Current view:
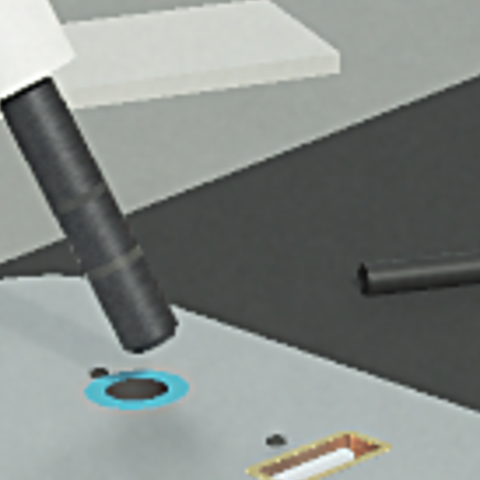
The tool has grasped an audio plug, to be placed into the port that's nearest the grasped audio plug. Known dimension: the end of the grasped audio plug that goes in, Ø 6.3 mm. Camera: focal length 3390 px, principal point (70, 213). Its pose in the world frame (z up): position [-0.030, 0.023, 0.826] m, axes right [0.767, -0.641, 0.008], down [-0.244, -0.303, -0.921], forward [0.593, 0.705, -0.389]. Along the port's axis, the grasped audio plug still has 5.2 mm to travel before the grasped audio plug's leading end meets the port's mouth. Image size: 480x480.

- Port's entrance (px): (136, 389)
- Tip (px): (155, 344)
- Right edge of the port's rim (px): (168, 388)
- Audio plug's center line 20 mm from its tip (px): (66, 171)
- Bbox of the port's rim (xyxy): [105, 378, 168, 401]
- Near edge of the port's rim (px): (137, 401)
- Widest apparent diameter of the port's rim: 64 px
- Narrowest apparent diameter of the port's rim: 23 px
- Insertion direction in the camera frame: [0.06, 0.95, 0.32]
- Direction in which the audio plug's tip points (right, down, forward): [0.46, 0.88, 0.10]
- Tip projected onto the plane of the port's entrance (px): (157, 391)

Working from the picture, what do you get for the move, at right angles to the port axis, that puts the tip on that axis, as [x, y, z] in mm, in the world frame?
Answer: [-1.1, 2.0, -0.2]

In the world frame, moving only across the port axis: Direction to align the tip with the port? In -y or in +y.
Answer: +y

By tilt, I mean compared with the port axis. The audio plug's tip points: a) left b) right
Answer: b

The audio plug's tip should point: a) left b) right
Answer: a

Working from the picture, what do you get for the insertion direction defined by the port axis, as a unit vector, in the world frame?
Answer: [0.00, -0.10, -1.00]

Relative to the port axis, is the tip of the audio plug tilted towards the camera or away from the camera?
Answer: Towards

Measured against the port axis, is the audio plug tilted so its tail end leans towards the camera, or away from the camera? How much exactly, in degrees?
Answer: 12° away

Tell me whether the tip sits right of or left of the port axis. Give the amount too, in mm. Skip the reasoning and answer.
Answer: 2.1 mm right

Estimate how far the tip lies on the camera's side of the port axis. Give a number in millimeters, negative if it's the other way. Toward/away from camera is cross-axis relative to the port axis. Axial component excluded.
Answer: 0.9

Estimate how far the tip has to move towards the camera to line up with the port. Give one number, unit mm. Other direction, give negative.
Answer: -0.9
